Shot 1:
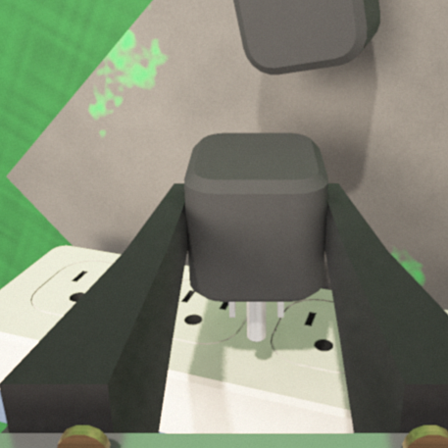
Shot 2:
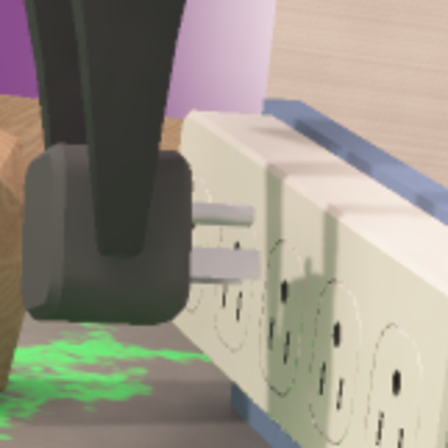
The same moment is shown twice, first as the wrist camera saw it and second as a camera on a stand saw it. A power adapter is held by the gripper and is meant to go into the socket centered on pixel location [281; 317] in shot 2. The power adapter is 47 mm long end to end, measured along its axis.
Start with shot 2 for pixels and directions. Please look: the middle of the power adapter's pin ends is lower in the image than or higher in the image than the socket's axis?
higher
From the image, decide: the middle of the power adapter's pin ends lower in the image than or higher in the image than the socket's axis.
higher
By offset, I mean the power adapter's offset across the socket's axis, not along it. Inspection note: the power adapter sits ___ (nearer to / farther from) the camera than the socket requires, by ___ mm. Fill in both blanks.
Nearer to, 19 mm
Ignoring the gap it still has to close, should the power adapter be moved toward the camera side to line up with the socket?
No
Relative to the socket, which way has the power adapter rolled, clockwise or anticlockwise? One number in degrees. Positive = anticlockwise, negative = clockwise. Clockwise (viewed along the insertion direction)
18
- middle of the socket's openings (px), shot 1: [327, 332]
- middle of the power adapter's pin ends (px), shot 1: [256, 323]
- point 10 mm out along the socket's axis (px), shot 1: [329, 303]
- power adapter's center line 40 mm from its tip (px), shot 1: [256, 180]
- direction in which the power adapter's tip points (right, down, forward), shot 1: [0.00, 0.92, 0.40]
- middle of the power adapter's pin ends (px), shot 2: [251, 243]
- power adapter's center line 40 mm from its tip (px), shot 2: [67, 234]
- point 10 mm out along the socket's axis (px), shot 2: [237, 315]
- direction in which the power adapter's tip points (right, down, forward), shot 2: [0.96, 0.04, 0.28]
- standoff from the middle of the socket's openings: 13 mm
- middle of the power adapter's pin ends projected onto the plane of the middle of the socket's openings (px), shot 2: [311, 247]
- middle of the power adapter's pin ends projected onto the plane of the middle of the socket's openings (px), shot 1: [256, 364]
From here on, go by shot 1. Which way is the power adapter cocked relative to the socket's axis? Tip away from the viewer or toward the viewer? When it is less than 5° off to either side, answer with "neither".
neither
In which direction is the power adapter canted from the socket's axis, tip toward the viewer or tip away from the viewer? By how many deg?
0°
